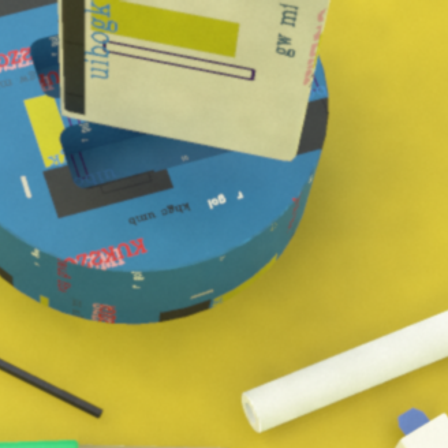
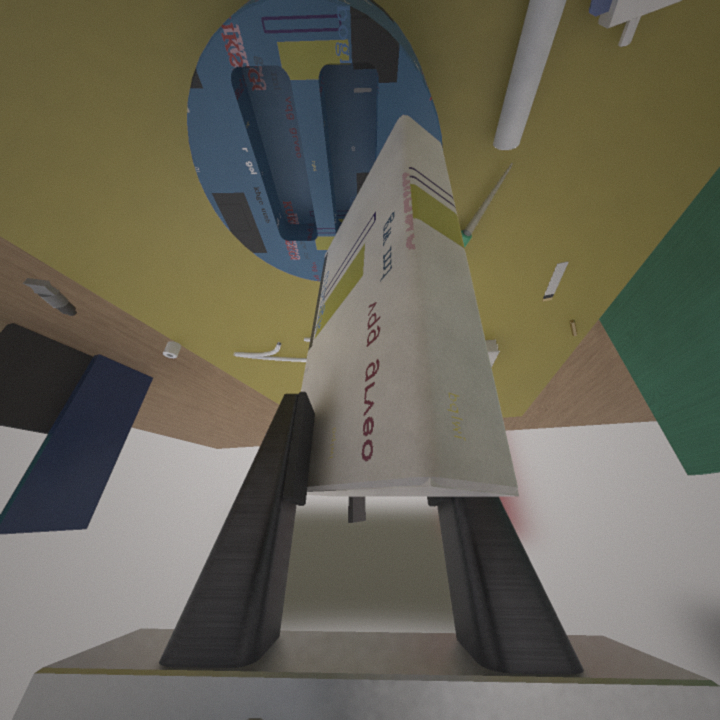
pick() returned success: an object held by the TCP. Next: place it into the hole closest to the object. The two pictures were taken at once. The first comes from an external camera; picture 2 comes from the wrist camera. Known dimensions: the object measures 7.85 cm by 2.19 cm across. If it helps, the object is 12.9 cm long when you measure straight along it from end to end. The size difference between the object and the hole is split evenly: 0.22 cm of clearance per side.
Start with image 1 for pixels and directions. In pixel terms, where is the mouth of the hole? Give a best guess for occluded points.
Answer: (178, 131)
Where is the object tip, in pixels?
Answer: (183, 113)
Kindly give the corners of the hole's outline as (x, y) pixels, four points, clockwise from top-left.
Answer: (55, 129), (276, 72), (302, 132), (77, 192)
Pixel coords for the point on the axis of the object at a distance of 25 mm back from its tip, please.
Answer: (187, 69)
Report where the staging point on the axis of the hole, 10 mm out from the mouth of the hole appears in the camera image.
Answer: (180, 116)
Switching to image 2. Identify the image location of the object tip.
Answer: (372, 211)
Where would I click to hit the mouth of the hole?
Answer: (352, 173)
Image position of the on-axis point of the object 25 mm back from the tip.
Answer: (370, 243)
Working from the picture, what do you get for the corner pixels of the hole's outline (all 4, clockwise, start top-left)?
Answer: (316, 64), (379, 62), (374, 239), (336, 240)
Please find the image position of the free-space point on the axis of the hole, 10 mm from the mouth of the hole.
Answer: (352, 183)
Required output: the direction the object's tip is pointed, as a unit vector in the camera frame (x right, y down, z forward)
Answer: [0.05, -0.87, 0.49]
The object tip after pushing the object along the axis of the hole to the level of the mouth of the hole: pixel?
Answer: (371, 181)
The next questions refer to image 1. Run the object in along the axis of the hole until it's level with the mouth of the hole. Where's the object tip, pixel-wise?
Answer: (177, 159)
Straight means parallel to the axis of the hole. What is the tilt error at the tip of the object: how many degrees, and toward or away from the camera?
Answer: 2° toward the camera
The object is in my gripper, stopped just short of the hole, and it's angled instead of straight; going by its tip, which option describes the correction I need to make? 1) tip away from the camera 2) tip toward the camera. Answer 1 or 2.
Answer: 1
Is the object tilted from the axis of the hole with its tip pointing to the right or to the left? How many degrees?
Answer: right, 1°
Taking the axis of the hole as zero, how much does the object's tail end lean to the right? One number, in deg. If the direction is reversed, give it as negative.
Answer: -1
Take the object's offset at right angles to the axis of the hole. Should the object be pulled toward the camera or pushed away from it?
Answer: pushed
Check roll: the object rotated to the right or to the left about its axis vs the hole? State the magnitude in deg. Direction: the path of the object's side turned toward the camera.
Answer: left, 31°
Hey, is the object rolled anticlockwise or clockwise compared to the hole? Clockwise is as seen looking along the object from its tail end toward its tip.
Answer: clockwise
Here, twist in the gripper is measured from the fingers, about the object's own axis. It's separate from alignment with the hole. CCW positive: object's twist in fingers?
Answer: -31°
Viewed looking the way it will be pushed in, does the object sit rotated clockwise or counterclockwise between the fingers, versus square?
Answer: clockwise
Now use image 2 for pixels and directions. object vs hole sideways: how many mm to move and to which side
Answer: 10.7 mm, left
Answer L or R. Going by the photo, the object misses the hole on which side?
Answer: R
